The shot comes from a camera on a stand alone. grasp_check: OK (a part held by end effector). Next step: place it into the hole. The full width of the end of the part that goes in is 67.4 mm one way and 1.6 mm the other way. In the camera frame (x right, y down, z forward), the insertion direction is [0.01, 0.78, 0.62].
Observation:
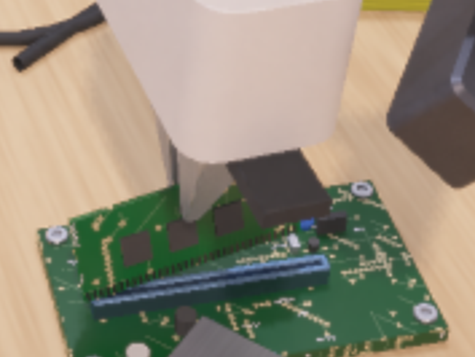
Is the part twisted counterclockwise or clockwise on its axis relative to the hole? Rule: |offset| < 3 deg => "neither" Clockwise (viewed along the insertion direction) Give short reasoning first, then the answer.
Across its bottom, its midline runs from (88, 300) to (296, 231)
Matched to the hole, that would run from (85, 292) to (300, 238)
So it's rolled about 6° counterclockwise
Answer: counterclockwise

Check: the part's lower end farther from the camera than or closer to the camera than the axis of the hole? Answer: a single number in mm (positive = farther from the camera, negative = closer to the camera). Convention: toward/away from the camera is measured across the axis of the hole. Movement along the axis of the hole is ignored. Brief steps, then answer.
Bottom at (193, 265), hole at (211, 278)
Gap along the axis ≈ 6.5 mm
Pushed straight in, it lands at (192, 280)
Its miss has a component of 4.5 px closer to the camera
Scale that way ≈ 2.53 px/mm
Offset = 4.5 / 2.53 = 1.8 mm
Answer: -1.8

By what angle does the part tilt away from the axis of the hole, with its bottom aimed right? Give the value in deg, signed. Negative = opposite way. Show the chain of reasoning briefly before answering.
Bottom at (193, 265)
10 mm back along its center line: (190, 241)
If it were straight, that would be at (195, 241)
The difference has a component of 5.0 px left
At about 3.51 px/mm, that's 5.0 / 3.51 = 1.4 mm
Its rear end leans asin(1.4 / 10) = 8° that way, so its bottom points right
Answer: +8

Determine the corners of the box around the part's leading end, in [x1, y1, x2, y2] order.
[87, 229, 297, 302]

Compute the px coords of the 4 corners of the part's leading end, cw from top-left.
(87, 298), (295, 229), (297, 233), (89, 302)

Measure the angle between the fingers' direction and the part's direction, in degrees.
11

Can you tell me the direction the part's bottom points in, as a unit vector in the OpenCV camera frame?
[0.15, 0.79, 0.60]

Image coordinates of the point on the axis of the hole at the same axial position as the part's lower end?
(212, 263)

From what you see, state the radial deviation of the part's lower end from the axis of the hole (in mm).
5.7
